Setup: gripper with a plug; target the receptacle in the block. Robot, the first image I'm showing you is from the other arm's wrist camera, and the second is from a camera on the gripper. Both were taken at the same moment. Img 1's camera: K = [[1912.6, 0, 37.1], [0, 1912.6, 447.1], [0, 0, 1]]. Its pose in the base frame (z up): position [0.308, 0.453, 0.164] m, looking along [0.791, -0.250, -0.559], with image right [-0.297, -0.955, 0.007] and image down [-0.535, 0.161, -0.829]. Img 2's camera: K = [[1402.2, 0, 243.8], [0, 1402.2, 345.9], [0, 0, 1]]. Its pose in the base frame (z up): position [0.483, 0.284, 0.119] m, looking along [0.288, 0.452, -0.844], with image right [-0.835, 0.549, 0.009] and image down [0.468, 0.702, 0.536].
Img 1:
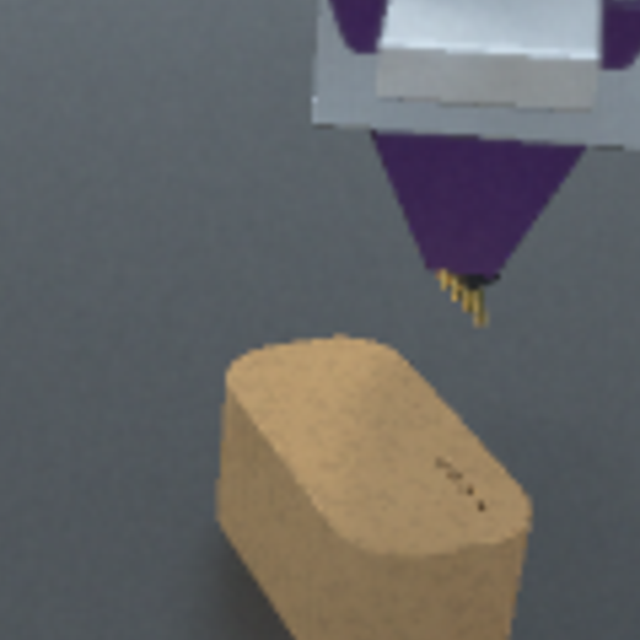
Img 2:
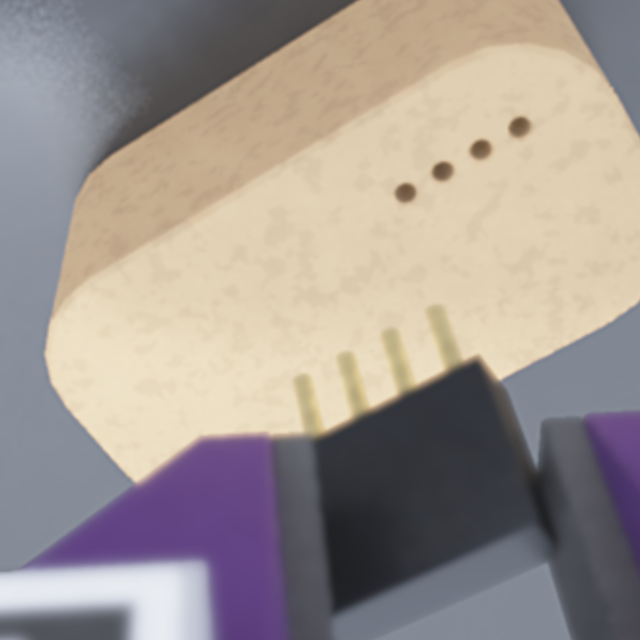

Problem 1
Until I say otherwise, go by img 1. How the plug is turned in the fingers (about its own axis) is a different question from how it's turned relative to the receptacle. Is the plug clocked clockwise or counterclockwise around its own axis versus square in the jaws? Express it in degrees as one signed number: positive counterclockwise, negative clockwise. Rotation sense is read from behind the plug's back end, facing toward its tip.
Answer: 29
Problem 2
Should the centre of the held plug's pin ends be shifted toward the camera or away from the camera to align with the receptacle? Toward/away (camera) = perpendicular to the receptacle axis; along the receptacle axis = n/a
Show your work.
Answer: Img 1: tip at (463, 304), receptacle at (460, 483)
Img 2: tip at (367, 346), receptacle at (462, 161)
Let g be the gap along the axis, d the offset away from img 1's camera, and s the offset to the right in img 1
s ≈ -3.3 mm
In img 1 it looks 23.7 mm out along the axis: 0.83 g + 0.56 d = 23.7
In img 2 it looks -9.9 mm across the axis (right is positive): -0.94 d + 0.34 s = -9.9
Solving: g = 22.3 mm, d = 9.3 mm
So: Toward
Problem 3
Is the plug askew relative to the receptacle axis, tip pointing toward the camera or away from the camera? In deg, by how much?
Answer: Away, 8°
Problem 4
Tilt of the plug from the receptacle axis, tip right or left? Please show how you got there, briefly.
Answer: Tip at (463, 304)
10 mm back along its center line: (454, 242)
If it were straight, that would be at (473, 237)
The difference has a component of 18.0 px left
At about 7.8 px/mm, that's 18.0 / 7.8 = 2.3 mm
Its back end leans asin(2.3 / 10) = 13° that way, so its tip points right
So: Right
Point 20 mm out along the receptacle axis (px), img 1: (480, 357)
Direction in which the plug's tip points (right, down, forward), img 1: [0.25, 0.77, 0.59]
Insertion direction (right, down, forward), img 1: [-0.01, 0.83, 0.56]
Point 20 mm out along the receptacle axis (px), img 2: (503, 285)
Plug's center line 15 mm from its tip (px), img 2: (417, 520)
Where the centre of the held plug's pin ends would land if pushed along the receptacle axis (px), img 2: (345, 200)
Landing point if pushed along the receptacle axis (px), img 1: (442, 442)
